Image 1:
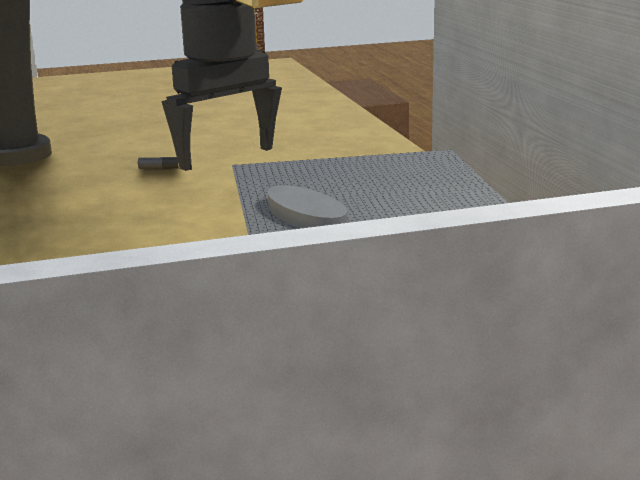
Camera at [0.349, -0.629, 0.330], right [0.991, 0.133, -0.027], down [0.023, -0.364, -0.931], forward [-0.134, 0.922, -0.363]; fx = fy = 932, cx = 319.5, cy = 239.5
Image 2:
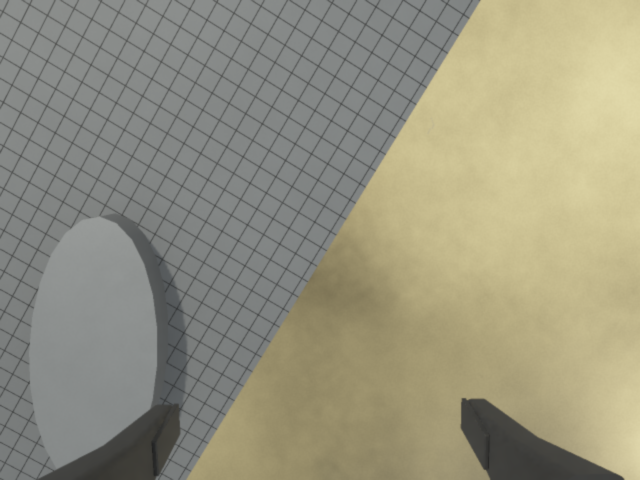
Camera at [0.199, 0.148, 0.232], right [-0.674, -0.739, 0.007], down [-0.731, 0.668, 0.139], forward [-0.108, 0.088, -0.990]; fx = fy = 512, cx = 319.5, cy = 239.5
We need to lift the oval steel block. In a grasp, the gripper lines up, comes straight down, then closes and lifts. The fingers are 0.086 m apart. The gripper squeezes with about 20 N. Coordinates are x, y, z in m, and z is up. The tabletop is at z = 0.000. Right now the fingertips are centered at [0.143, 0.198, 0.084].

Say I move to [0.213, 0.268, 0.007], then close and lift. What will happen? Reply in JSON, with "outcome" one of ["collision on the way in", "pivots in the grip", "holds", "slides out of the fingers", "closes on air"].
{"outcome": "holds"}
